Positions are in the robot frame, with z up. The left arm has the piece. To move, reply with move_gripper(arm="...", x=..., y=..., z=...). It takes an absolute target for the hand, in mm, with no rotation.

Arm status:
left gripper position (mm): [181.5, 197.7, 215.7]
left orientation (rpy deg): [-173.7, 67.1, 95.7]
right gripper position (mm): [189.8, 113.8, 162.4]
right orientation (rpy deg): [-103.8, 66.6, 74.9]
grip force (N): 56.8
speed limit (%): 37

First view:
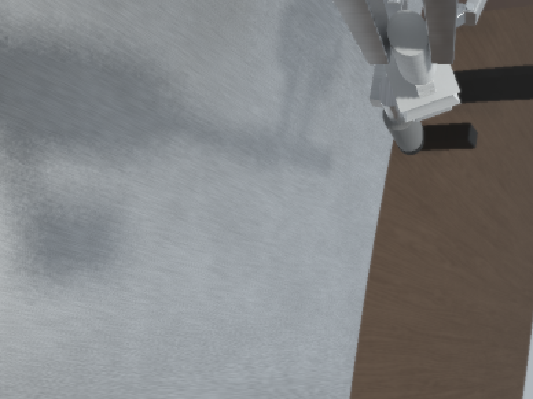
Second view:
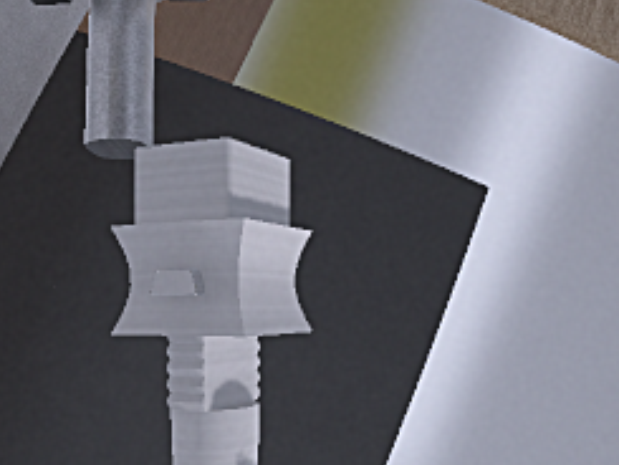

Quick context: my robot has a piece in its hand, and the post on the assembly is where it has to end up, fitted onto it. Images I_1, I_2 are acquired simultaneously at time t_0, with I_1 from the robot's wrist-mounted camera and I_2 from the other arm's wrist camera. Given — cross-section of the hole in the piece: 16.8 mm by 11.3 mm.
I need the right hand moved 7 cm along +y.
move_gripper(arm="right", x=189.8, y=183.8, z=162.4)
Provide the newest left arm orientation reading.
[-173.7, 67.1, 95.7]
